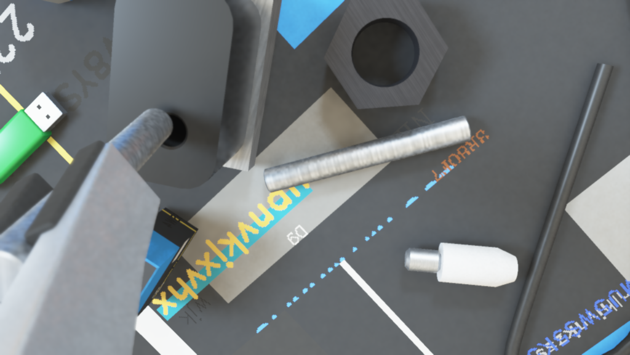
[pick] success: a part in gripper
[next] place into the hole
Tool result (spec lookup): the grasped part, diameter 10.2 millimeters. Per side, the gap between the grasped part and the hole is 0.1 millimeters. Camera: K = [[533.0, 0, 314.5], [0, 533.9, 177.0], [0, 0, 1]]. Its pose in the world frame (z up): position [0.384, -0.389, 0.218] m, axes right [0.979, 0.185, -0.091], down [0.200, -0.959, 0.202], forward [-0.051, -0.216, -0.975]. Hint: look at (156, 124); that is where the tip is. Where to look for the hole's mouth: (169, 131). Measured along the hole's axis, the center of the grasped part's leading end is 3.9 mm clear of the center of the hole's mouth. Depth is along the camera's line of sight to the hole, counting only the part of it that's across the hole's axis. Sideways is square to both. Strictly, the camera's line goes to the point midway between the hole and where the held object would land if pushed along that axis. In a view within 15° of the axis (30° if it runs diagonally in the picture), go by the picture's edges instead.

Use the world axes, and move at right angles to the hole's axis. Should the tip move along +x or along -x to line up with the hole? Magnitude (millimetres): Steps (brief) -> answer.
Move down in the image ≈ 3.7 mm, along [0.59, -0.80, -0.07]
Move farther from the camera ≈ -0.8 mm, along [-0.80, -0.59, -0.05]
x: 3.7 × 0.59 + -0.8 × -0.8 = 2.8 mm
So: 2.8 mm +x
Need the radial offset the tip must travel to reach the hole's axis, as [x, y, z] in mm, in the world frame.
[2.9, -2.5, -0.2]
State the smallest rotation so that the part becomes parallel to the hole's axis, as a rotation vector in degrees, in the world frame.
[-6, -5, 0]
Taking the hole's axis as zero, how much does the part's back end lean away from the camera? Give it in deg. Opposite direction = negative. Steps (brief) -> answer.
Tip at (156, 124)
50 mm back along its center line: (86, 193)
If it were straight, that would be at (66, 166)
The difference has a component of 1.4 px closer to the camera
At about 4.06 px/mm, that's 1.4 / 4.06 = 0.3 mm
Its back end leans asin(0.3 / 50) = 0° that way
So: 0
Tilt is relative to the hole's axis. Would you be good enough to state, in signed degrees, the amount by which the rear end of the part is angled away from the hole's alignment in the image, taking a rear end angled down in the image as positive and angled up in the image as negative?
+8°
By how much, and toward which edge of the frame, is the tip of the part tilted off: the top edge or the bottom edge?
8° toward the top edge
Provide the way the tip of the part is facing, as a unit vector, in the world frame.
[-0.09, 0.19, -0.98]
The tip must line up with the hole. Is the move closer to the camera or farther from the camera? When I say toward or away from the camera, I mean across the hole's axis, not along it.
Closer
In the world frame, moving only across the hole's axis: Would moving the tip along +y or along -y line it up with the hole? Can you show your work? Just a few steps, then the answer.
Move down in the image ≈ 3.7 mm, along [0.59, -0.80, -0.07]
Move farther from the camera ≈ -0.8 mm, along [-0.80, -0.59, -0.05]
y: 3.7 × -0.8 + -0.8 × -0.59 = -2.5 mm
So: -y
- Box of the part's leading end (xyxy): [141, 109, 171, 138]
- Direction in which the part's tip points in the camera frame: [0.04, -0.40, 0.92]
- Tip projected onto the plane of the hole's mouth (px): (161, 121)
